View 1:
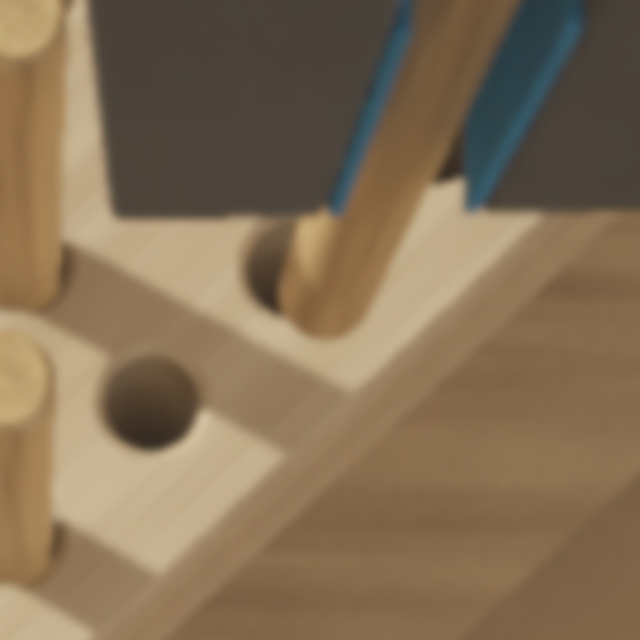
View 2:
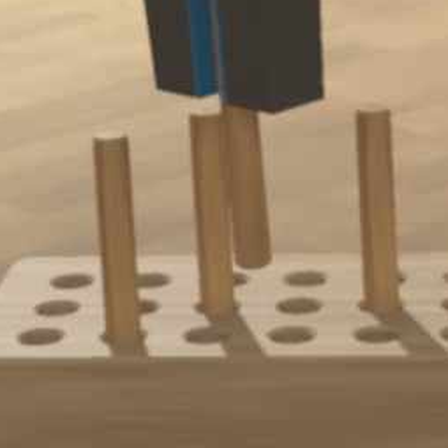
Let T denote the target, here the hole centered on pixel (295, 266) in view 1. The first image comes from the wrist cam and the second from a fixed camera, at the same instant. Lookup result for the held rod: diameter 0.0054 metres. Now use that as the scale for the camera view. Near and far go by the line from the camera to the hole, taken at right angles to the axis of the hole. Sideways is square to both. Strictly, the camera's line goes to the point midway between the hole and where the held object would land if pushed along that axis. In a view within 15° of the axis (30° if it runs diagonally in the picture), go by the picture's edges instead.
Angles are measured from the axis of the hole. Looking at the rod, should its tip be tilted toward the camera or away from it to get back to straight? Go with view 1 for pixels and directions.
toward
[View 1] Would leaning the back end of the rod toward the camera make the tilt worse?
Yes
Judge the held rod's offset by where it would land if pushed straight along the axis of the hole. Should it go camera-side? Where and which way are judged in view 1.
No.
